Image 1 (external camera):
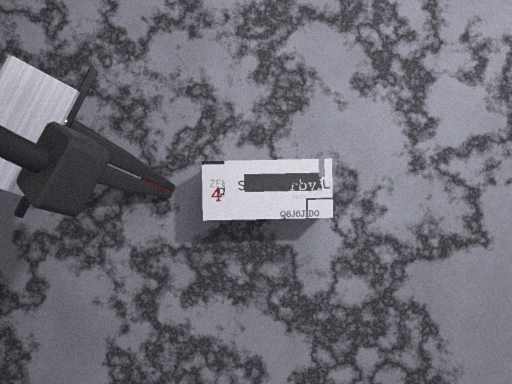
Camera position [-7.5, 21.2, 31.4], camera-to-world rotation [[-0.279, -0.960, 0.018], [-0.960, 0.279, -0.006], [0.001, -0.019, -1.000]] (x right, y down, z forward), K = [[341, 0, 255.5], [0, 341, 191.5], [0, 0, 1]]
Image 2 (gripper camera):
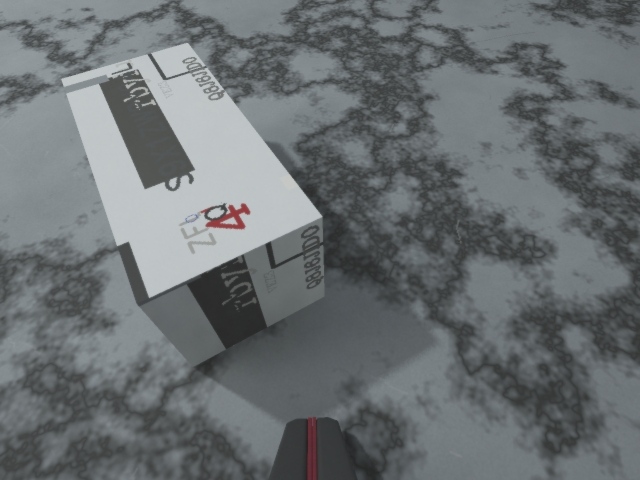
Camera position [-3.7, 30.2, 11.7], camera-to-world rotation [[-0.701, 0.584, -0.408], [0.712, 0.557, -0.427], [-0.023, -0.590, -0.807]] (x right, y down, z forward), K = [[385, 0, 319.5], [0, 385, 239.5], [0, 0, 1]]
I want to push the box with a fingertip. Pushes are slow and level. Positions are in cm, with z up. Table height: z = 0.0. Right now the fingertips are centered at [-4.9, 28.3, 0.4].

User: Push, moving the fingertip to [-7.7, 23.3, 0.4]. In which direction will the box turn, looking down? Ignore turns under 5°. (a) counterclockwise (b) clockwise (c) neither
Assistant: a

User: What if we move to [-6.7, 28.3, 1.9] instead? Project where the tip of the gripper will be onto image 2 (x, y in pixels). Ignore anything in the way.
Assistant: [359, 356]

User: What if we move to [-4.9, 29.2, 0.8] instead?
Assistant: [335, 444]

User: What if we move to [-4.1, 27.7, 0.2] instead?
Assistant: [277, 428]
